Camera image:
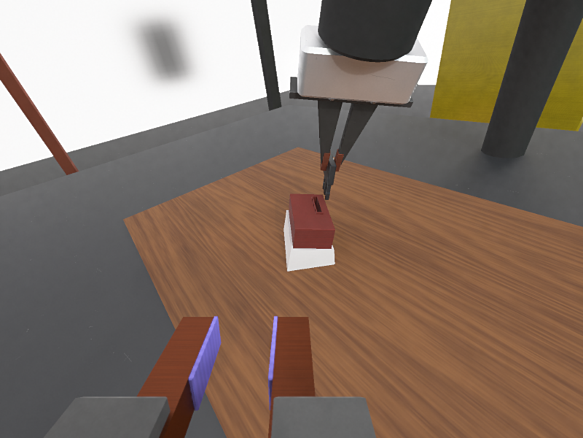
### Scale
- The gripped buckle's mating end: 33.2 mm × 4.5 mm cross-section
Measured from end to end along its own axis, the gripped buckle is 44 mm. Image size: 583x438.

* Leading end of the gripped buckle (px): (325, 193)
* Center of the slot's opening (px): (317, 204)
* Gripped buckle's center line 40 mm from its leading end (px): (330, 162)
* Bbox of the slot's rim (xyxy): [312, 196, 321, 212]
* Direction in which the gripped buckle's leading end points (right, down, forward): [-0.07, 0.82, 0.57]
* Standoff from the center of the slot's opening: 0.1 mm
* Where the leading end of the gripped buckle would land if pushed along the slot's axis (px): (325, 193)
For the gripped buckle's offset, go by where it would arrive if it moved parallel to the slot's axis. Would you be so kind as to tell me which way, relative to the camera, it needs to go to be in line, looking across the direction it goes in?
Toward the camera
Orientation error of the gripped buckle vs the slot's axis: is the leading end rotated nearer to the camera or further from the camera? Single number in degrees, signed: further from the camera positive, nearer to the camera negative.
0.0
